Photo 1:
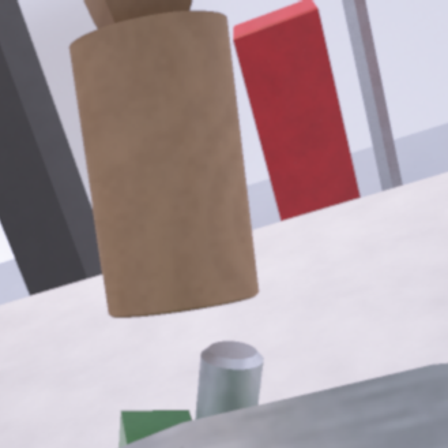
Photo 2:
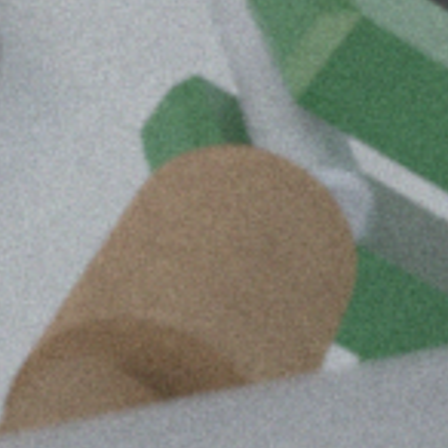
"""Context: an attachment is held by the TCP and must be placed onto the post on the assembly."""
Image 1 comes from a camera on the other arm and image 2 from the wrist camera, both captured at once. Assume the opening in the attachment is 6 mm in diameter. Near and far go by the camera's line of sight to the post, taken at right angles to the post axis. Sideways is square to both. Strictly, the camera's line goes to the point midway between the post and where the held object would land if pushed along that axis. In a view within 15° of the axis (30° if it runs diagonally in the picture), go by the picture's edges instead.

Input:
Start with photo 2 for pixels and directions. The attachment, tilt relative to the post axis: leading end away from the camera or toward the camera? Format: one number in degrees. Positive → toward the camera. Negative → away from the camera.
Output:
-8

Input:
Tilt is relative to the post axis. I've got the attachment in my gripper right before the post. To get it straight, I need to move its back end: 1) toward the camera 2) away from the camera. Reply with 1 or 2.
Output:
2

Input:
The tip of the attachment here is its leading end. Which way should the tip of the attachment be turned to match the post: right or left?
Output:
Left

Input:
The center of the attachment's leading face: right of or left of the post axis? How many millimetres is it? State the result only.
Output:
Left, 5.8 mm
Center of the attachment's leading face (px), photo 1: (183,305)
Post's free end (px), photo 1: (232,349)
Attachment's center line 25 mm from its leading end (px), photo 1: (146,23)
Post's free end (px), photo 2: (328,217)
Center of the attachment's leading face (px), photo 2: (236,255)
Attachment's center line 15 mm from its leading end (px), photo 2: (178,366)
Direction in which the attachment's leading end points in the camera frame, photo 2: [0.37, -0.47, 0.80]
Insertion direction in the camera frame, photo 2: [0.05, -0.52, 0.85]
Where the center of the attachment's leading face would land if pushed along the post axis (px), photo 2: (231,235)
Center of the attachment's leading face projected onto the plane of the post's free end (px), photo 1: (181,332)

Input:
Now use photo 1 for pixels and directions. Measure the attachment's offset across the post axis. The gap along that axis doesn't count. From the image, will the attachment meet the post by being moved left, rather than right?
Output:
No
